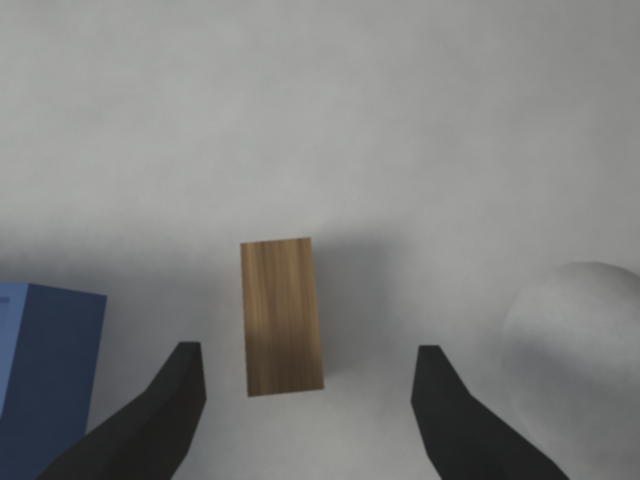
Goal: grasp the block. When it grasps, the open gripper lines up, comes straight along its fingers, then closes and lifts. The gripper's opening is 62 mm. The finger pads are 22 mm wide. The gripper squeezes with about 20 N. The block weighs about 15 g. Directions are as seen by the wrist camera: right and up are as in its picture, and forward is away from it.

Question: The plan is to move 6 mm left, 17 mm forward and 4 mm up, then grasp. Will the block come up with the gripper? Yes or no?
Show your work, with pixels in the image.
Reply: Open fingertips: (201, 342) and (383, 345)
Their height above the table: 11 mm
Way in: clear.
The fingers overlap it by 19 mm from their tips.
Width at the pads: 24 mm
Once gripped, the pads press on it head-on.
Weight: about 15 g
Center of mass: (283, 314)
The pads can hold that.
Answer: Yes

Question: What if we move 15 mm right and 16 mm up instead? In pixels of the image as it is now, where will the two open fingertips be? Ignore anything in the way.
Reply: (254, 318) and (463, 321)

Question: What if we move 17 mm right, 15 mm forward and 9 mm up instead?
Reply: (268, 329) and (452, 332)
